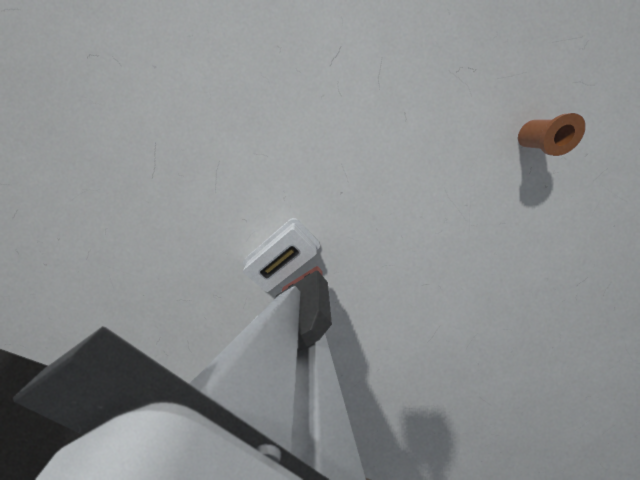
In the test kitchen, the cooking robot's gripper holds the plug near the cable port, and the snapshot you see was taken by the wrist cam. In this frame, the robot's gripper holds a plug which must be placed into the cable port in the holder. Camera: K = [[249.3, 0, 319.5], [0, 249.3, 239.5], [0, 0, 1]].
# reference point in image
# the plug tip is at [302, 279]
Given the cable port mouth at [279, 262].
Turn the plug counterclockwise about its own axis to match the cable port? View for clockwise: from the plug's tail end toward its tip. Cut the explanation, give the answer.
Yes
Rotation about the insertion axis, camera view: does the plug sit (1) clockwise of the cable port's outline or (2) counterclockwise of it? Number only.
1
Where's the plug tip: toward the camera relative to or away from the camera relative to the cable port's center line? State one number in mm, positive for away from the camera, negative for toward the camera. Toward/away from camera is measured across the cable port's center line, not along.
7
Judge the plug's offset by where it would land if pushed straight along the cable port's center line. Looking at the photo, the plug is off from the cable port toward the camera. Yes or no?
No
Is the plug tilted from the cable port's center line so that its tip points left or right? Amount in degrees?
0°
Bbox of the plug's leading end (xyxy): [281, 265, 323, 294]
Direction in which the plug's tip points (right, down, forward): [-0.03, -0.42, 0.91]
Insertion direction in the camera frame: [-0.03, -0.42, 0.91]
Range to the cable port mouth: 13.0 cm
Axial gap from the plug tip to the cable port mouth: 3 mm
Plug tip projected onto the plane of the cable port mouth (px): [302, 277]
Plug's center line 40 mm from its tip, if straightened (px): [298, 340]
